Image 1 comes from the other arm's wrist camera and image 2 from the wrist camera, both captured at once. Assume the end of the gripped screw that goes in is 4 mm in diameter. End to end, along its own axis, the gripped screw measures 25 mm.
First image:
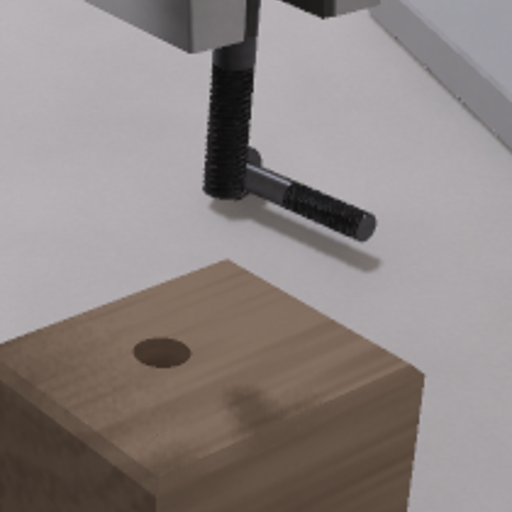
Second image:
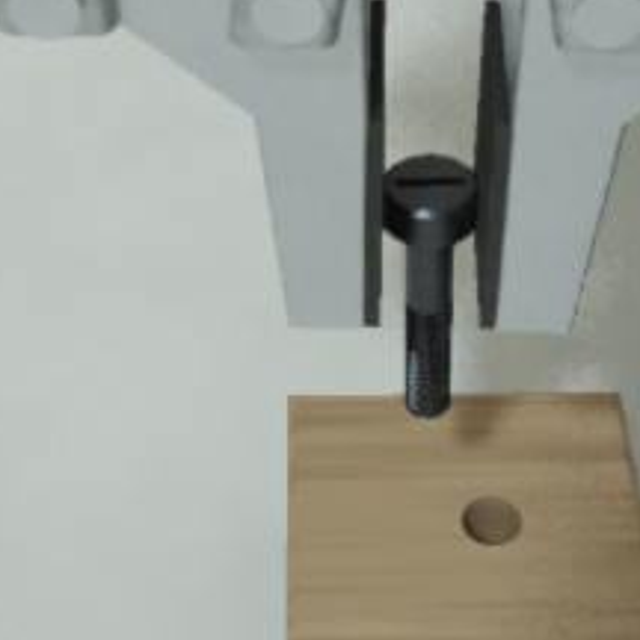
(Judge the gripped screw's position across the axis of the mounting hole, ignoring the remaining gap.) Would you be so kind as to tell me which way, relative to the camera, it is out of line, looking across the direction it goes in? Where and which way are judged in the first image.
Away from the camera
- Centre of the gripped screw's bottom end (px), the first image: (223, 191)
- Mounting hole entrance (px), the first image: (161, 352)
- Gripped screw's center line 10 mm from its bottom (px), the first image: (231, 90)
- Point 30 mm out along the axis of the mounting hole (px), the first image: (173, 57)
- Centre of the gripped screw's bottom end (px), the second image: (427, 403)
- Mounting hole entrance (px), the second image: (491, 521)
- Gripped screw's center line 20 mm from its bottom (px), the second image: (429, 229)
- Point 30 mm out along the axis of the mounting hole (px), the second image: (514, 283)
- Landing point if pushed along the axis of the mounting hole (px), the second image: (421, 517)
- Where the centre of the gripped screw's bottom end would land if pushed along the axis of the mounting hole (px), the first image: (215, 334)
